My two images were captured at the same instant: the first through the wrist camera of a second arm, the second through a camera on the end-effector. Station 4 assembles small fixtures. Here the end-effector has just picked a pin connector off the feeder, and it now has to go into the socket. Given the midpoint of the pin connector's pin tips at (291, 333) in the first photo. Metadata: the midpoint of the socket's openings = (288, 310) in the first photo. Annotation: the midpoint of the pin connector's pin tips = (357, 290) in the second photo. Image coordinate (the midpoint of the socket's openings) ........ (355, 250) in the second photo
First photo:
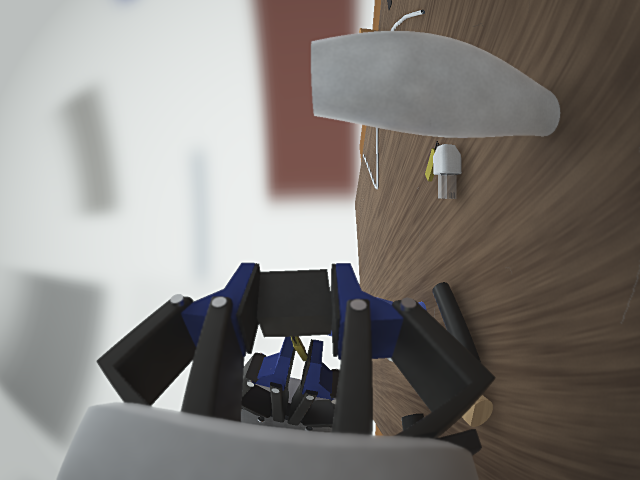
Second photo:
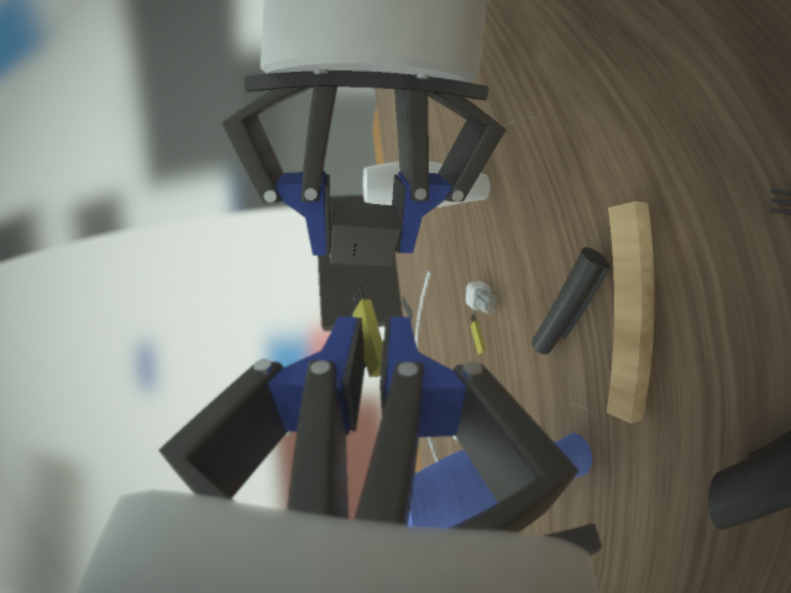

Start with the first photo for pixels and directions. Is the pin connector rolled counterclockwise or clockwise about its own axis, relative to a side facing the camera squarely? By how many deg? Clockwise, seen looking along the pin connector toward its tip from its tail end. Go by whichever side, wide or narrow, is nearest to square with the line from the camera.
counterclockwise, 11°
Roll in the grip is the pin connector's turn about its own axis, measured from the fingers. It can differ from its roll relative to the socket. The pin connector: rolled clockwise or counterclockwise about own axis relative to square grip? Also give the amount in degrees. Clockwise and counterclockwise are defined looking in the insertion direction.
clockwise, 28°
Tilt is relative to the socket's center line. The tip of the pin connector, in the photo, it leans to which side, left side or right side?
left
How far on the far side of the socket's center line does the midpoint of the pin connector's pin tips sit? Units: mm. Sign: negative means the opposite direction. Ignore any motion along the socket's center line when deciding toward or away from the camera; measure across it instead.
0
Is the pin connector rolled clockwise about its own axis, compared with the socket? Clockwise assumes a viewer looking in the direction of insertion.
yes
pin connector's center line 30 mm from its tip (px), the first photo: (303, 353)
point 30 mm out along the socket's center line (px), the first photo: (292, 340)
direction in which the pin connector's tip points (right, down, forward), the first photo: [-0.14, -0.70, -0.70]
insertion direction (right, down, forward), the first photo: [0.02, -0.73, -0.68]
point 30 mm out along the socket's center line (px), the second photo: (358, 311)
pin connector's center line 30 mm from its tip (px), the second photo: (377, 367)
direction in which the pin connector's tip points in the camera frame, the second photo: [-0.27, -0.80, 0.54]
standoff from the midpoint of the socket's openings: 21 mm
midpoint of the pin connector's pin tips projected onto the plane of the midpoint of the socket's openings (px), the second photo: (355, 250)
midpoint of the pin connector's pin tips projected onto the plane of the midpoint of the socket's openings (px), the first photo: (288, 311)
